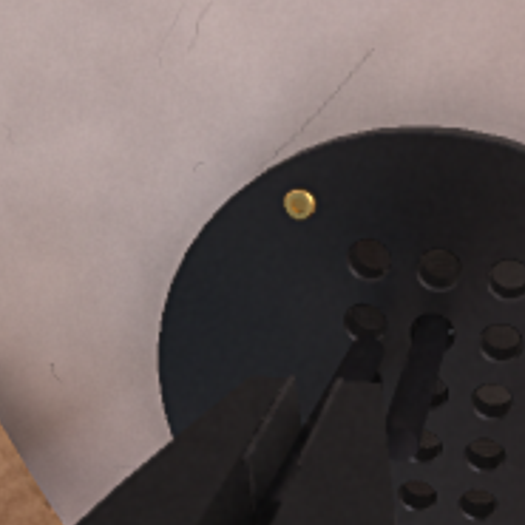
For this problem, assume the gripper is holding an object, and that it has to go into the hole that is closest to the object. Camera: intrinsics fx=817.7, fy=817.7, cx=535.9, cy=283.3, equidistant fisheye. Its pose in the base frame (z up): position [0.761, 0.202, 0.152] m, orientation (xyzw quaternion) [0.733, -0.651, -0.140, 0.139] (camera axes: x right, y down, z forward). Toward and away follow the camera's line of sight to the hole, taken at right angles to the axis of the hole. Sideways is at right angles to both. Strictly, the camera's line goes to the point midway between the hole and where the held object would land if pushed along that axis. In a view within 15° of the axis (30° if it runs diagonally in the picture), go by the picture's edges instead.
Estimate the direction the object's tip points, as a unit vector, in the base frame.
[-0.08, 0.00, -1.00]
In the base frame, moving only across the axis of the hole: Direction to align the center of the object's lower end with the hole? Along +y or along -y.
+y
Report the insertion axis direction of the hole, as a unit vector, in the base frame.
[0.00, 0.00, -1.00]
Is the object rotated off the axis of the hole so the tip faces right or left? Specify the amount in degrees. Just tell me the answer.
right, 2°
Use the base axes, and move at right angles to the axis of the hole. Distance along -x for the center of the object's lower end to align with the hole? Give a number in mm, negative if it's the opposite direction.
-1
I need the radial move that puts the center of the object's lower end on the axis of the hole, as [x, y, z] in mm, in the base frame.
[0.9, 2.3, 0.0]
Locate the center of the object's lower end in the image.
(367, 351)
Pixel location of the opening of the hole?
(364, 323)
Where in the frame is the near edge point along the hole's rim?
(372, 307)
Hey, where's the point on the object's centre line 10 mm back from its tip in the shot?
(354, 375)
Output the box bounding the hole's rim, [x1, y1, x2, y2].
[345, 305, 384, 341]
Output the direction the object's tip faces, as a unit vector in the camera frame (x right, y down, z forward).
[0.02, -0.31, 0.95]
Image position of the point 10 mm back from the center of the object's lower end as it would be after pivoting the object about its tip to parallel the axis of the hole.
(354, 380)
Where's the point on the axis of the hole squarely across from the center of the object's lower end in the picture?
(354, 344)
